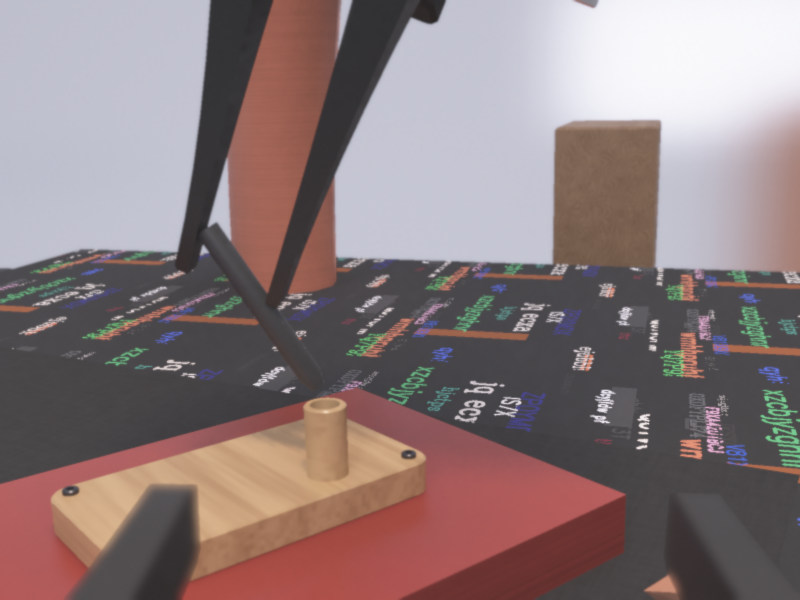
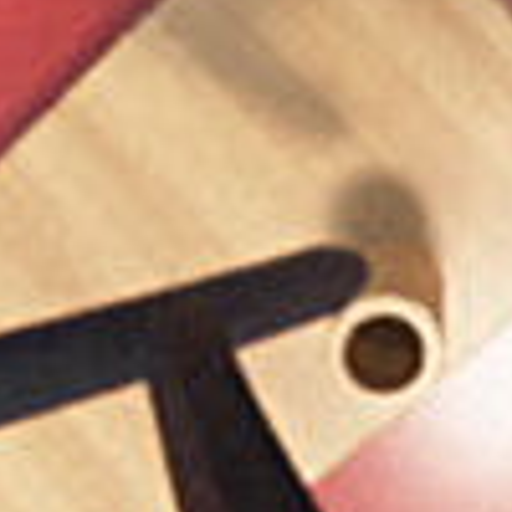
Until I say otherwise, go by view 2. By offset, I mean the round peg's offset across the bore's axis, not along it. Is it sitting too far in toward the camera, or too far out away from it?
Too far in toward the camera

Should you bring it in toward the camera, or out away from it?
Out away from it

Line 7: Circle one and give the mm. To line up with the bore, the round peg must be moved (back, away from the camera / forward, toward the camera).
Back, away from the camera, 8 mm

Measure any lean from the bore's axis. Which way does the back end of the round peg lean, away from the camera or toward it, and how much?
Away from the camera, 5 degrees.

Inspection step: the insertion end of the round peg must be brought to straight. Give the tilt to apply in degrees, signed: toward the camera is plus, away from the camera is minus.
-5°

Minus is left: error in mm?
-4 mm

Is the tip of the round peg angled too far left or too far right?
Too far right

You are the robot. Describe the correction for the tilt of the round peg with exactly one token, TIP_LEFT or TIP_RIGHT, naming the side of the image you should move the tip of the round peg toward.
TIP_LEFT
